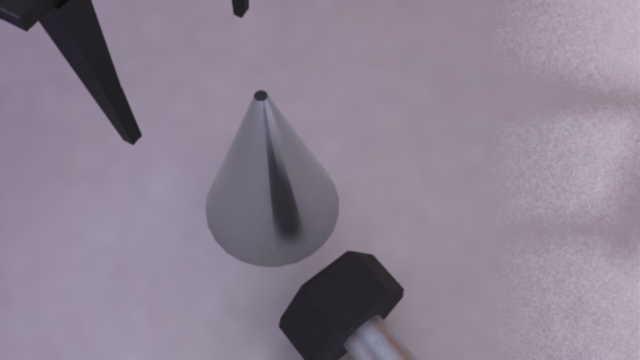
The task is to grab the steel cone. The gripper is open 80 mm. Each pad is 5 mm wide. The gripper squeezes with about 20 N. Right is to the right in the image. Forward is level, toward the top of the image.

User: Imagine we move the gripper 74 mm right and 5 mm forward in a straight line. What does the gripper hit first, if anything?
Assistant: Nothing
